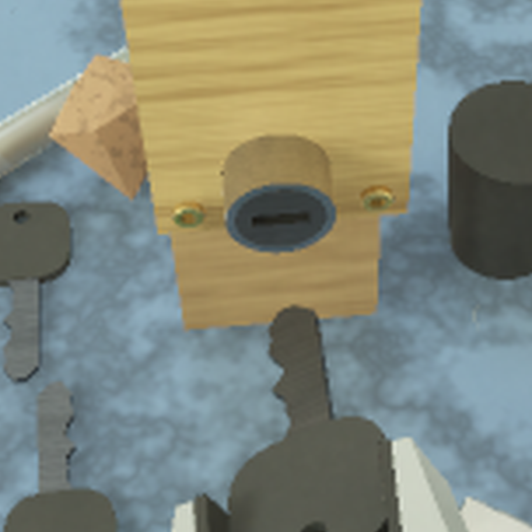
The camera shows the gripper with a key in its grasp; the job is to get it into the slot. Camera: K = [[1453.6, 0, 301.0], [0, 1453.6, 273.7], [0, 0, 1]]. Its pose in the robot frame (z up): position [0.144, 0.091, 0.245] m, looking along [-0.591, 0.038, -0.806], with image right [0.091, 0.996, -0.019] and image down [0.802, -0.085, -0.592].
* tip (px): (288, 312)
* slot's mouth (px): (281, 219)
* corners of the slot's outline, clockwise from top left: (251, 216), (310, 211), (310, 221), (251, 226)
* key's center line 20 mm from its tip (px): (300, 402)
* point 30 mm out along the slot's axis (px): (298, 380)
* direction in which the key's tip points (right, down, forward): [-0.09, -0.61, 0.79]
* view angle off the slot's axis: 52°
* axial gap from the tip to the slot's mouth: 17.4 mm
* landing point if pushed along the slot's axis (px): (279, 221)
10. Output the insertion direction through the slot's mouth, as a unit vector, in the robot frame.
[-1.00, 0.00, 0.00]
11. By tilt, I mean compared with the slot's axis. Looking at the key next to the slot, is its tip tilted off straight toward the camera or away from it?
Its tip is tilted off away from the camera.
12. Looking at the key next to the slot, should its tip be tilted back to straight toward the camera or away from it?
Its tip should be tilted back toward the camera.
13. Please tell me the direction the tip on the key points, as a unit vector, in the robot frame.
[-0.96, -0.01, -0.27]
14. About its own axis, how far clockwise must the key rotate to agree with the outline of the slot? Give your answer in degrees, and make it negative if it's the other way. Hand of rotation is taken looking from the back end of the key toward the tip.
23
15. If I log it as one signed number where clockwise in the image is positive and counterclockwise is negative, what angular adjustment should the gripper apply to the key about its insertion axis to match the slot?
23°
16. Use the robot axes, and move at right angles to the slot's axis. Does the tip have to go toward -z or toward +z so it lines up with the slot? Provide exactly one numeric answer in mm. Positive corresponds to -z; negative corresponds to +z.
-0.7
